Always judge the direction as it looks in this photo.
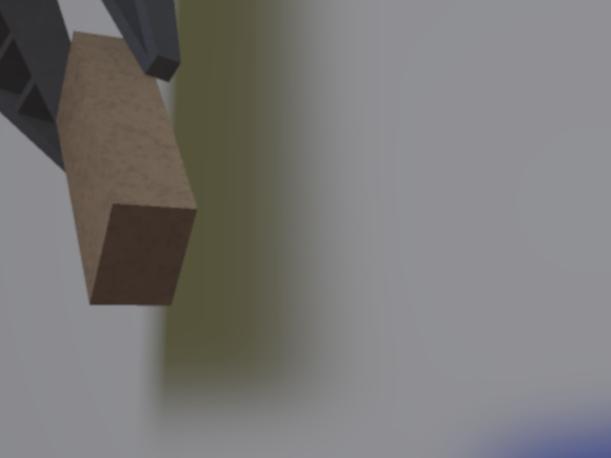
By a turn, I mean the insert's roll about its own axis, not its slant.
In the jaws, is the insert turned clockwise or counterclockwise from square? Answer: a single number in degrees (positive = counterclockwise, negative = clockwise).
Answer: 17
